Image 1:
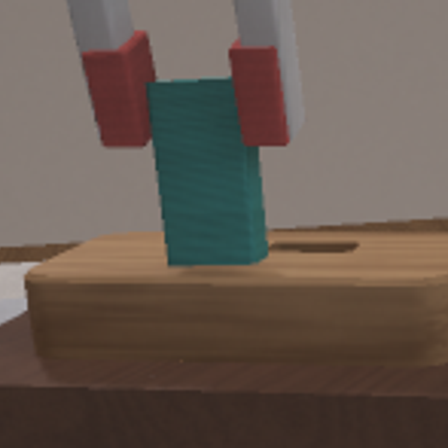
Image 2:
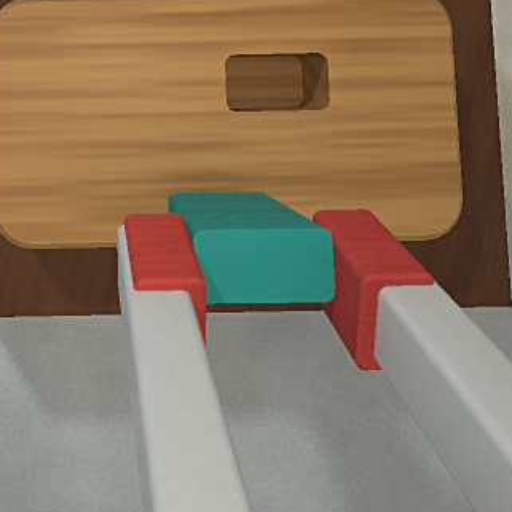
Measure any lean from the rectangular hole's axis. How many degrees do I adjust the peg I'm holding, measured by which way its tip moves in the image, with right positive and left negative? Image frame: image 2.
-2°

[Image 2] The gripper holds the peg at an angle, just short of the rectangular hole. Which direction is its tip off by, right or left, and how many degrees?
Right, 2 degrees

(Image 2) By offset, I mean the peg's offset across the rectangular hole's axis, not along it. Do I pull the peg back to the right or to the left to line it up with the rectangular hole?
right

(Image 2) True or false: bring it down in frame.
False

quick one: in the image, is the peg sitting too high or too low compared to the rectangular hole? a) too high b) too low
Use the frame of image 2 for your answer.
b
